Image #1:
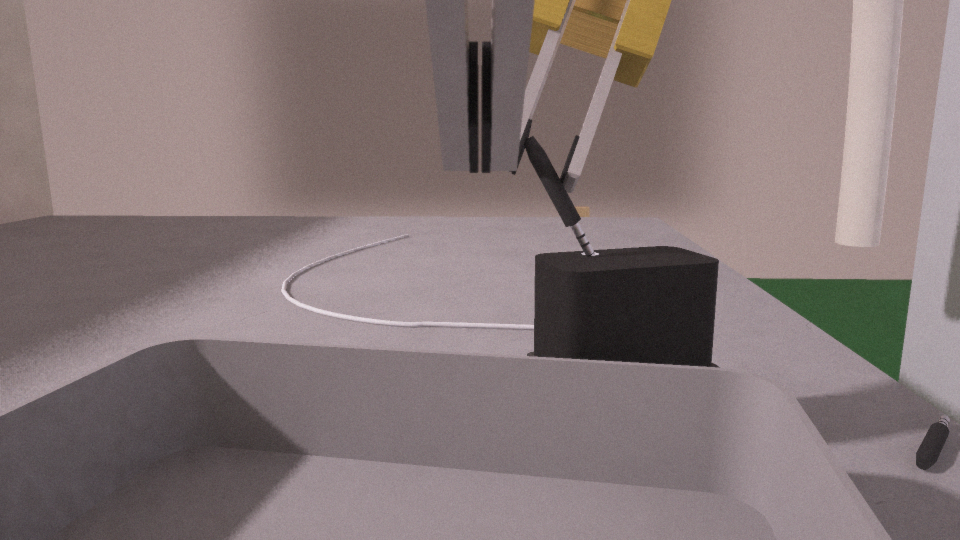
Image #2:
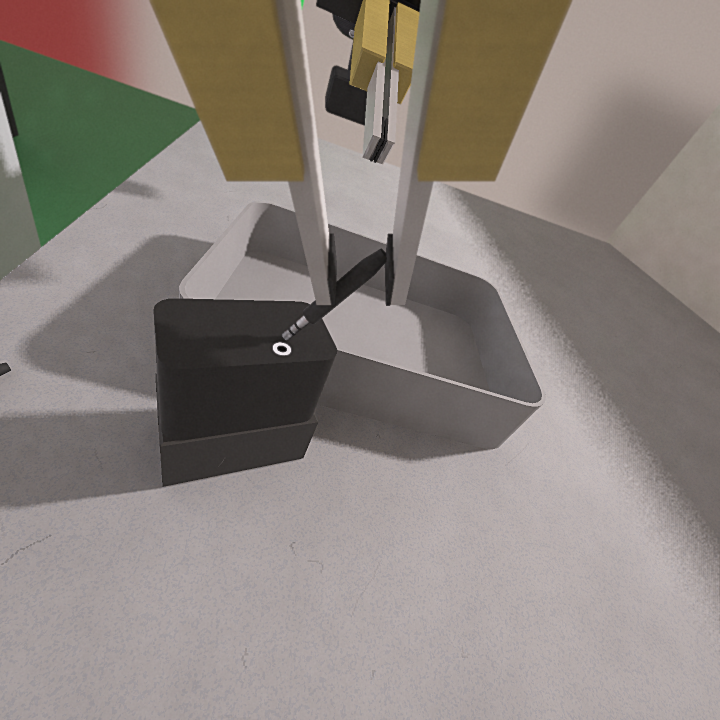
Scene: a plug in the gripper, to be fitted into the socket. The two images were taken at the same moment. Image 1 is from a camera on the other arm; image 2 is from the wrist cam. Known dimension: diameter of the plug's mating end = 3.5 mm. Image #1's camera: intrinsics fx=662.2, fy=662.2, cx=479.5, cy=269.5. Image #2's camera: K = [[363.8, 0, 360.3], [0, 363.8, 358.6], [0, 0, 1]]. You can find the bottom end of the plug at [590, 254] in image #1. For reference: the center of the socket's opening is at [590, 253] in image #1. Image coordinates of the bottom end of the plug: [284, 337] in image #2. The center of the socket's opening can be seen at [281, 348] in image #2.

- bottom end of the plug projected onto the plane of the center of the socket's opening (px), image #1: [590, 256]

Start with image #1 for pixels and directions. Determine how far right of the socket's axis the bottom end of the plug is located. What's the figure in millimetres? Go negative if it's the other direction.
0
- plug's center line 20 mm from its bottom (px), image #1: [566, 209]
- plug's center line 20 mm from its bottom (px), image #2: [320, 307]

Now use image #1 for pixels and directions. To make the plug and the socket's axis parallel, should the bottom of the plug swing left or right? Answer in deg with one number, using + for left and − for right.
29

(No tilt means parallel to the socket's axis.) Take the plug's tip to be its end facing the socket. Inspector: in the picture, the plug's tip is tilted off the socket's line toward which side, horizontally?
Right
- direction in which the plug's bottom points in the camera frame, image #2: [-0.74, 0.52, 0.43]
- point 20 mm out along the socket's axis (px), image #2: [292, 306]

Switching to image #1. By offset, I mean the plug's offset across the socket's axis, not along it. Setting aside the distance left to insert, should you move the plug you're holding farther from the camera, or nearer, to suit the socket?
Farther

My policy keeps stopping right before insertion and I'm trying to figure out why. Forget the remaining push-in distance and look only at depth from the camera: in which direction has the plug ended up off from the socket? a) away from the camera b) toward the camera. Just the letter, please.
b
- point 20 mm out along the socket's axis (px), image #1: [591, 202]
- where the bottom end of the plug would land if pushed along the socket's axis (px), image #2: [284, 339]

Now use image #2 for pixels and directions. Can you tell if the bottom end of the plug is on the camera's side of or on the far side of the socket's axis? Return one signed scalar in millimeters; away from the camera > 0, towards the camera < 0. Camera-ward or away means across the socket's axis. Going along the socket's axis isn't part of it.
6

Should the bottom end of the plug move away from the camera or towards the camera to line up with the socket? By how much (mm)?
6 mm towards

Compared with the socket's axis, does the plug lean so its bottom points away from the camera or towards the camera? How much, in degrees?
2° towards

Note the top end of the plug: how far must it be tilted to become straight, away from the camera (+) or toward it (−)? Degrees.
-2°
